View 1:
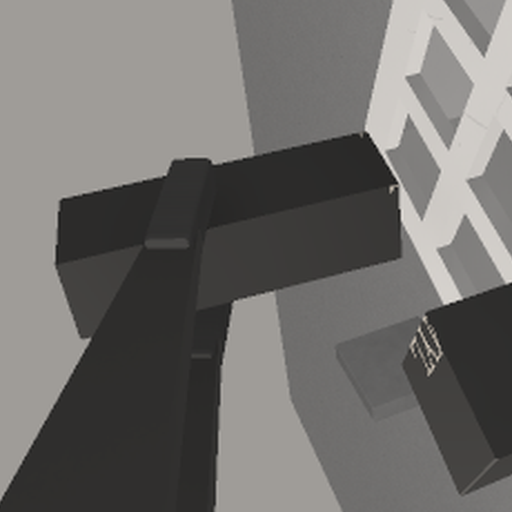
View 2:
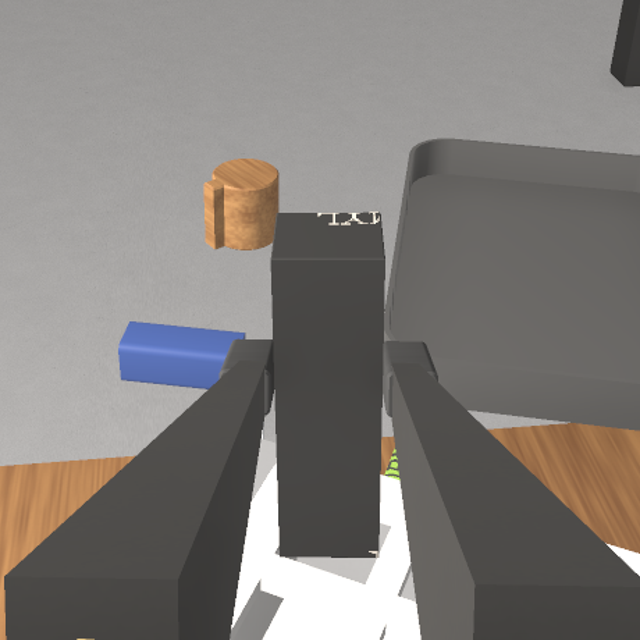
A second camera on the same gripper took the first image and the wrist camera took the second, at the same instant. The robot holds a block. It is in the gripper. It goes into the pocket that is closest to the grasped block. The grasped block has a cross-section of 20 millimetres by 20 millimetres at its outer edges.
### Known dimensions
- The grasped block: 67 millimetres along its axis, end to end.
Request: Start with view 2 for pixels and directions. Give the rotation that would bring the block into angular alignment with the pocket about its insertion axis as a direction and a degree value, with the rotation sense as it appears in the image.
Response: clockwise 21.0 deg

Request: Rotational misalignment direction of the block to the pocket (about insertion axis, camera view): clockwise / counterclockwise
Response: counterclockwise

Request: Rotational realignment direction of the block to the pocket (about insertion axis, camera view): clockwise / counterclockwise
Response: clockwise

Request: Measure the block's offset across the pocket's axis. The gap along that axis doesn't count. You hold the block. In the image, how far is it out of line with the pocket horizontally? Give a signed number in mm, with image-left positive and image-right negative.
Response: +1.7 mm

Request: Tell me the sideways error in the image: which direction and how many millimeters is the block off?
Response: Left, 1.7 mm

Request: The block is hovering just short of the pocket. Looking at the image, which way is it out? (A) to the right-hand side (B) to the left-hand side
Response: B

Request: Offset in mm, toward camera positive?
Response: 6.1 mm

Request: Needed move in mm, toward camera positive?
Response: -6.1 mm

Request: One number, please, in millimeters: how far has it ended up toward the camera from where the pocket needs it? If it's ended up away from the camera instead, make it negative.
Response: +6.1 mm

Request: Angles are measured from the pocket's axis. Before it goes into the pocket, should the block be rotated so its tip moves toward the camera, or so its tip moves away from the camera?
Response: It should be rotated so its tip moves away from the camera.

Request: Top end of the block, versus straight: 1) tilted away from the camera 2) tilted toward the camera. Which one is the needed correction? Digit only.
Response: 2

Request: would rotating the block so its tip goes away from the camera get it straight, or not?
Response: yes

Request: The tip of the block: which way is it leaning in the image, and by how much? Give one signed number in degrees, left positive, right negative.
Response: -2.4°
